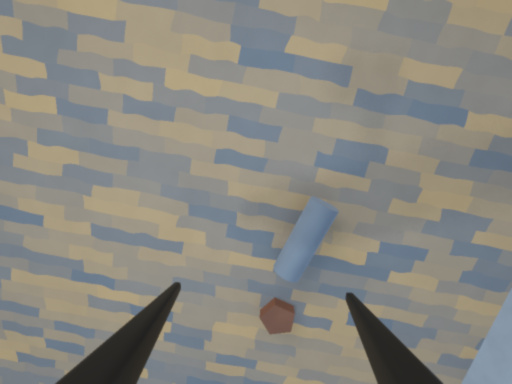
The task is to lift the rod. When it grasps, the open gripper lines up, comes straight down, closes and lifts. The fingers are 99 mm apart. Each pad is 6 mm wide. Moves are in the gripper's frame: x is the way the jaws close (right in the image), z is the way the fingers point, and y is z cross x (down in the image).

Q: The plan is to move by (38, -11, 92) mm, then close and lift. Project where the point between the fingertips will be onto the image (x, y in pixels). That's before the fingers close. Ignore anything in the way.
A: (305, 221)

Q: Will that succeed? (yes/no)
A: yes
